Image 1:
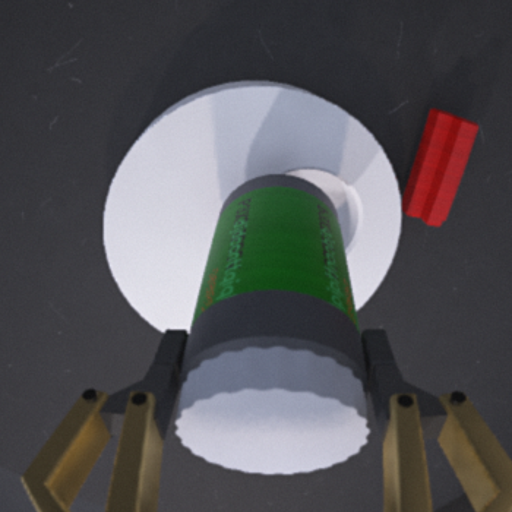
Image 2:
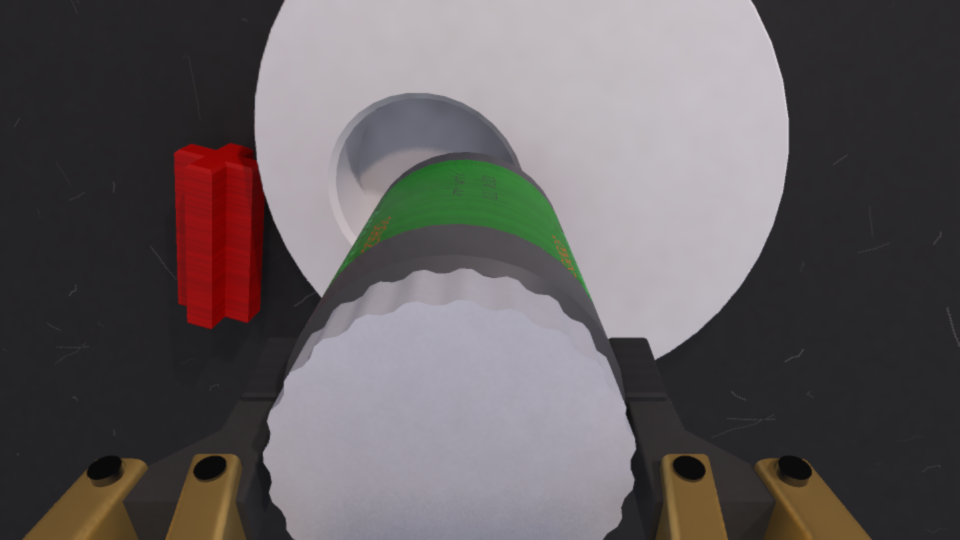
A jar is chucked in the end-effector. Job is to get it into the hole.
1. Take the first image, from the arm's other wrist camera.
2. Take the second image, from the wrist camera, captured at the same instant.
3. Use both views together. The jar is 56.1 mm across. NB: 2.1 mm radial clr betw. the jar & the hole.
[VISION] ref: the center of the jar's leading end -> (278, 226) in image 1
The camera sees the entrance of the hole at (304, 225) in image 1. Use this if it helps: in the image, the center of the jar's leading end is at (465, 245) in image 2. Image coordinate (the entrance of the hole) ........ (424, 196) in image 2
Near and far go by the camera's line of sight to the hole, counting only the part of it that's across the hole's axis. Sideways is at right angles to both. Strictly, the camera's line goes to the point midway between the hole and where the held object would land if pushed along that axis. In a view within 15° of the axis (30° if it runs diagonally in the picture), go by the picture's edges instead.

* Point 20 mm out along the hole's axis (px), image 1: (313, 244)
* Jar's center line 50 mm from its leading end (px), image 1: (276, 301)
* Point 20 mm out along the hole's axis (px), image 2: (407, 219)
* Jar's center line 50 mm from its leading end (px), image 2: (460, 314)
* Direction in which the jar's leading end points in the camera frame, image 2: [0.00, -0.34, 0.94]
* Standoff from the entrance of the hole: 15.9 mm
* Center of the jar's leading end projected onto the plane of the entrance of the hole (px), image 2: (475, 225)
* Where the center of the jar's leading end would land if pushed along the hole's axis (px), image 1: (273, 212)
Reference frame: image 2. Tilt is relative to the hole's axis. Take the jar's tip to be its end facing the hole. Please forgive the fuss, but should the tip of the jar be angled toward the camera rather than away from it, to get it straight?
Yes
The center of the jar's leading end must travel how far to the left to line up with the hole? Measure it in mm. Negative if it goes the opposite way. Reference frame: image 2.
18.2
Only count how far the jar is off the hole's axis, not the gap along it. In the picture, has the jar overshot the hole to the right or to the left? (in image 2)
It has overshot to the right.
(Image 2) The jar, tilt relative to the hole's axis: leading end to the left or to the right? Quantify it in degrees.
Left, 5 degrees
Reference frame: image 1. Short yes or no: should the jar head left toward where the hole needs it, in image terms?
No
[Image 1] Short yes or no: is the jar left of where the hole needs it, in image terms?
Yes
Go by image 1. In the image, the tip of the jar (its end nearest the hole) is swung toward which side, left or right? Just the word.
right
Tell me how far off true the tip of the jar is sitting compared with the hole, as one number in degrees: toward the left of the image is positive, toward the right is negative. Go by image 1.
-12°
